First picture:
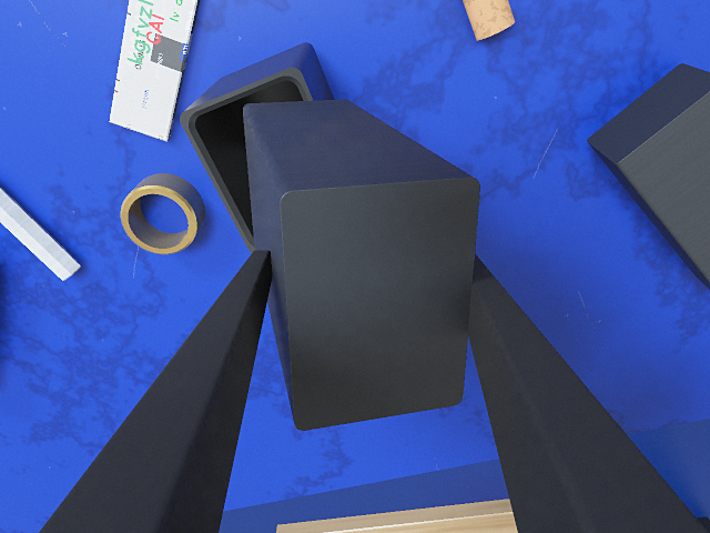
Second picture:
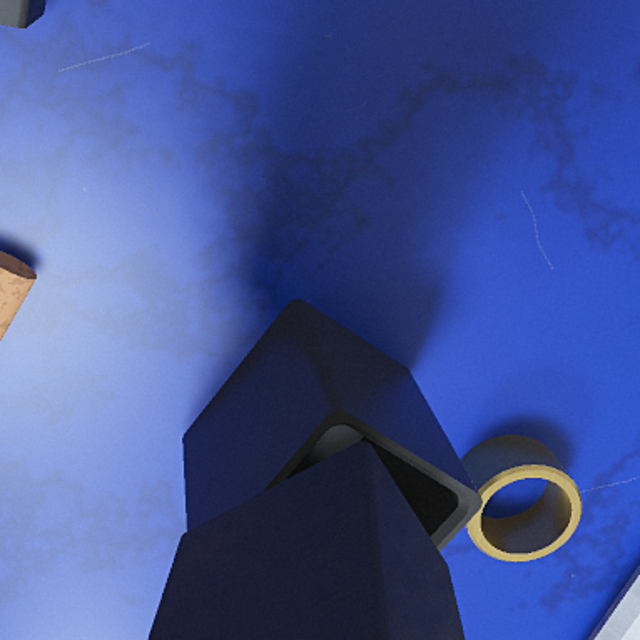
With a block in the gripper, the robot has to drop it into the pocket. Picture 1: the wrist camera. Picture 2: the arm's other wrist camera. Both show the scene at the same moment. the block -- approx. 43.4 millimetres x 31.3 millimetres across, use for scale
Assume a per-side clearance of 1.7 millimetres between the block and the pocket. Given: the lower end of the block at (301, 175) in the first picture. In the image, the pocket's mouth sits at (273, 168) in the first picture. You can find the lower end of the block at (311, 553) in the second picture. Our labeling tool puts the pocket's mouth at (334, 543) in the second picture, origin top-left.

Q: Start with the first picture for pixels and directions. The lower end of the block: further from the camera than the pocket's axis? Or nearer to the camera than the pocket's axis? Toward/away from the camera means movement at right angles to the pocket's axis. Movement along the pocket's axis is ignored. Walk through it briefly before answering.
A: The first picture: tip at (301, 175), pocket at (273, 168)
The second picture: tip at (311, 553), pocket at (334, 543)
Let g be the gap along the axis, d the offset away from the first picture's camera, and s the offset to the right in the first picture
s ≈ 8.8 mm
In the first picture it looks -1.3 mm out along the axis: 0.35 g + 0.94 d - 0.06 s = -1.3
In the second picture it looks 0.9 mm out along the axis: 0.65 g + 0.03 d - 0.76 s = 0.9
Solving: g = 11.9 mm, d = -5.3 mm
Final answer: nearer

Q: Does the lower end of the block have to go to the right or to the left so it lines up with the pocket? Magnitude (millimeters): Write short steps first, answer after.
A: Tip at (301, 175), pocket at (273, 168)
Gap along the axis ≈ 11.8 mm
Pushed straight in, it lands at (304, 163)
Its miss has a component of 27.9 px to the right
Scale that way ≈ 3.17 px/mm
Offset = 27.9 / 3.17 = 8.8 mm
Final answer: left, 8.8 mm

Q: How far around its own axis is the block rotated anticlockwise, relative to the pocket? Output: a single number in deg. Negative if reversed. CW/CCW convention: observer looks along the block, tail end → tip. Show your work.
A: Across its tip, its midline runs from (248, 179) to (351, 171)
Matched to the pocket, that would run from (253, 197) to (348, 153)
So it's rolled about 21° clockwise
Final answer: -21

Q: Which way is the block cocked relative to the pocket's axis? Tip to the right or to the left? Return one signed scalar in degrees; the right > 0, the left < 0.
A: -11

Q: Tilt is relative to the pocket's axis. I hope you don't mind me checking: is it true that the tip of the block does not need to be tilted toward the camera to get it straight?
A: No
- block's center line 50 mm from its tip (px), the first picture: (335, 232)
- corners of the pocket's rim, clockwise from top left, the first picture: (189, 120), (292, 77), (350, 213), (256, 247)
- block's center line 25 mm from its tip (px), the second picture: (307, 634)
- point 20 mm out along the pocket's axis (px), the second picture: (354, 613)
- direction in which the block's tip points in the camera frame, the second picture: [0.16, -0.19, 0.97]
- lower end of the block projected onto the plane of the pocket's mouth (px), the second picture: (302, 515)

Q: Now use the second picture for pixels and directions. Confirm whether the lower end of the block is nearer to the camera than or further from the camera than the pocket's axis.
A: nearer

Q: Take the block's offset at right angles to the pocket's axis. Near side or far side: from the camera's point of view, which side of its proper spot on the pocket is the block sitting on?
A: Near side

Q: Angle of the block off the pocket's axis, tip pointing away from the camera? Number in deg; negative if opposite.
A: 12

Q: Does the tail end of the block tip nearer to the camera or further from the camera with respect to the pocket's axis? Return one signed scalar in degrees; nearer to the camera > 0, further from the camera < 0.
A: 12
